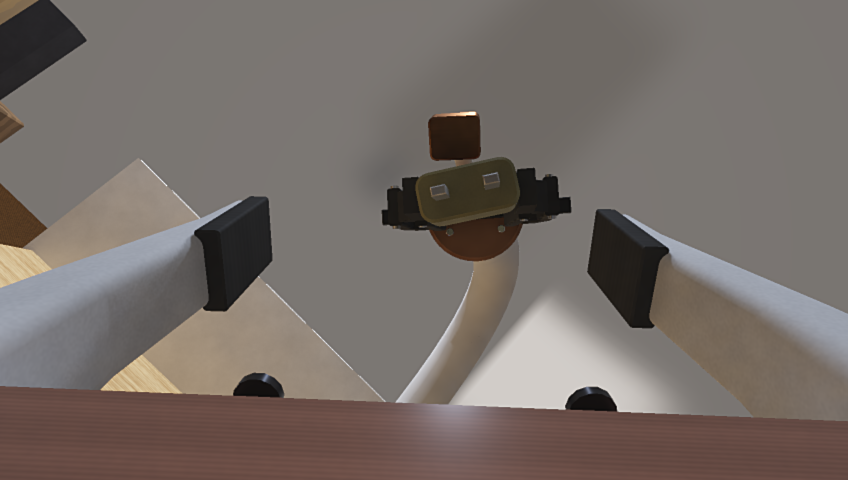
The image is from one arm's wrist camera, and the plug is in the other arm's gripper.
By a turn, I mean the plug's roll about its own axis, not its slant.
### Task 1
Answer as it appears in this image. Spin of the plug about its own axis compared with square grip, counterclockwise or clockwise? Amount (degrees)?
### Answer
counterclockwise, 8 deg
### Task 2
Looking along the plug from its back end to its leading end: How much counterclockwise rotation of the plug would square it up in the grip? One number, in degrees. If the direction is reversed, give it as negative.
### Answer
8
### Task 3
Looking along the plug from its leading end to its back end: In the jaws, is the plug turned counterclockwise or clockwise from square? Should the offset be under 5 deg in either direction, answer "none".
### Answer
counterclockwise
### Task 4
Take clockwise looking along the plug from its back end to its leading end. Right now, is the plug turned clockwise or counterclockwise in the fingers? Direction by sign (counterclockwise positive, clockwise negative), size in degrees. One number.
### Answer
-8
